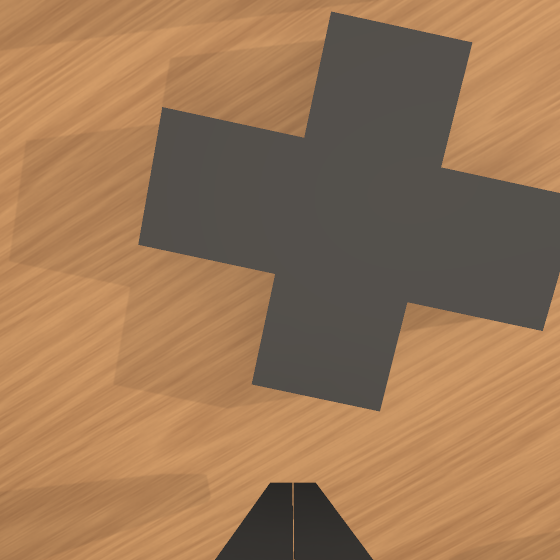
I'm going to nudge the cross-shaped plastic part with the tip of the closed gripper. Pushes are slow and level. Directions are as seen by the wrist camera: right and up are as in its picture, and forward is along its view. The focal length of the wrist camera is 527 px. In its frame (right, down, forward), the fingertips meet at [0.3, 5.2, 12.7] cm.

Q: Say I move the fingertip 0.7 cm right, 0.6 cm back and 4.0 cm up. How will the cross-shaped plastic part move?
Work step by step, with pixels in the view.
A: The push goes from [293, 494] to [325, 329].
In the view, it goes mostly up.
The center of mass is at [351, 220].
The push's line passes through the center of mass.
Pushing up, through the center of mass, slides it with almost no turn.
Answer: It slides along with almost no turn.

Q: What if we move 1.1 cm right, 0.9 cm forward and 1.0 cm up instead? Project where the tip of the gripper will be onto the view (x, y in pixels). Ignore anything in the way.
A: [335, 442]

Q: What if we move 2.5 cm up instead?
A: [293, 390]
